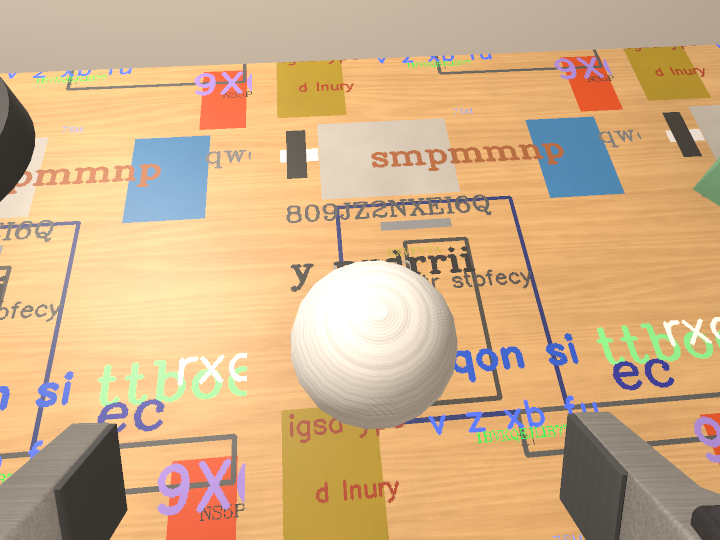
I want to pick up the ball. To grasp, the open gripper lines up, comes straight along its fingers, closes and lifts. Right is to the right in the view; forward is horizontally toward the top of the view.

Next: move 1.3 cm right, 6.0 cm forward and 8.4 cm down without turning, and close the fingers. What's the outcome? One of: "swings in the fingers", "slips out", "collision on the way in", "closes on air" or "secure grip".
secure grip

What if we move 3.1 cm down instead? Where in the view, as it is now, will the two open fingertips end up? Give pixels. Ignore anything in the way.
(172, 479) and (516, 470)

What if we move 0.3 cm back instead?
(120, 480) and (564, 469)

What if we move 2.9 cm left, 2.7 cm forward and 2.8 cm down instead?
(79, 371) and (403, 365)

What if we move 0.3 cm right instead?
(138, 465) and (577, 454)
